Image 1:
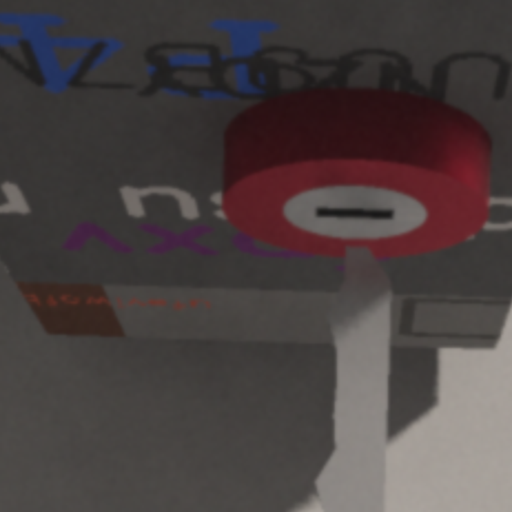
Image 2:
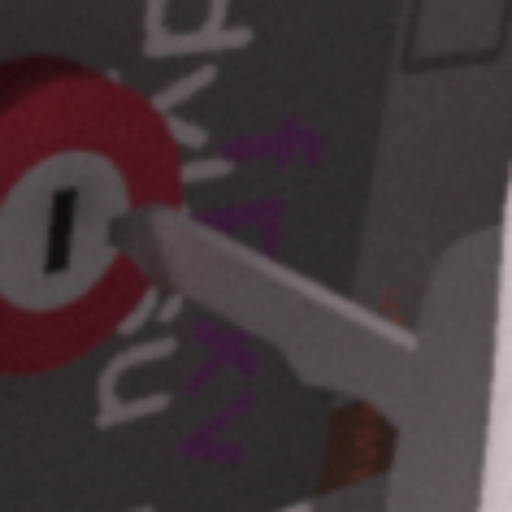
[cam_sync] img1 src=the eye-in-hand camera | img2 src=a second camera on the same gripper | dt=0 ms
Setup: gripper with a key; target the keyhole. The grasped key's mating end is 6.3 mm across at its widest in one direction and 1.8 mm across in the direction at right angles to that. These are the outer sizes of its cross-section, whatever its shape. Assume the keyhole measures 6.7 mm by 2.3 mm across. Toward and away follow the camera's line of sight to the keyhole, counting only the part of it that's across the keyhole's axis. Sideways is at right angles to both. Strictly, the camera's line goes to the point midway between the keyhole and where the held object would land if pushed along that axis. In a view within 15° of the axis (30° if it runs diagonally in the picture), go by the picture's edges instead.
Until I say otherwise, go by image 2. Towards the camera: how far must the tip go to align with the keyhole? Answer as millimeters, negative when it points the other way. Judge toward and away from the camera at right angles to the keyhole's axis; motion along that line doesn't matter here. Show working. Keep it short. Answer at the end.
Image 2: tip at (117, 229), keyhole at (60, 231)
Image 1: tip at (356, 250), keyhole at (354, 212)
Let g be the gap along the axis, d the offset away from image 2's camera, and s the offset downward in image 2
s ≈ -2.2 mm
In image 2 it looks 3.4 mm out along the axis: 0.7 g + 0.71 d + 0.01 s = 3.4
In image 1 it looks 3.1 mm out along the axis: 0.94 g + 0.29 d - 0.19 s = 3.1
Solving: g = 2.0 mm, d = 2.9 mm
Answer: 2.9
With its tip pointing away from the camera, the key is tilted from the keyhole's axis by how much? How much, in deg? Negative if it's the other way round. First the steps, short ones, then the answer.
If it were straight, the key would be seen about 46° from end-on
It's seen about 47° from end-on
Its rear end leans 47 - 46 = 1° further from the camera, so its tip points nearer to the camera
Answer: -1
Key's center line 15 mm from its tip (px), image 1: (351, 420)
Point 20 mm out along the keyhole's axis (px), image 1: (345, 444)
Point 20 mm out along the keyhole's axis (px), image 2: (245, 343)
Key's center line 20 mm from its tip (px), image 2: (312, 336)
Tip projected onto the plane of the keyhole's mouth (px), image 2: (100, 220)
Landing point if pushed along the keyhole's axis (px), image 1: (357, 228)
